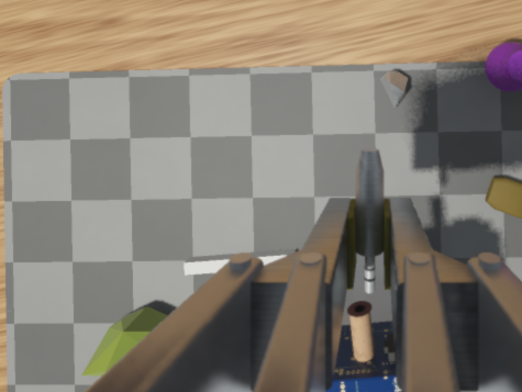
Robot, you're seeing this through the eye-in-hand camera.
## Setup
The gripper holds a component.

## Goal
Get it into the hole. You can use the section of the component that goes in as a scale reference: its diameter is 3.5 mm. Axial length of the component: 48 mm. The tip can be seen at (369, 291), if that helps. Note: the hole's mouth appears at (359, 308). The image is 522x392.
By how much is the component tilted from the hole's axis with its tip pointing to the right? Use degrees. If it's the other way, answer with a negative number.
-6.2

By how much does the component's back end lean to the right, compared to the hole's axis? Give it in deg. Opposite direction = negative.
6.2
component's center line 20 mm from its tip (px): (369, 232)
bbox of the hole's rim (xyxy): [353, 305, 365, 312]
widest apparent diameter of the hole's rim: 12 px
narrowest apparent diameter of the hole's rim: 7 px
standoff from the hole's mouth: 5.5 mm
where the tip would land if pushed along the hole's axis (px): (371, 307)
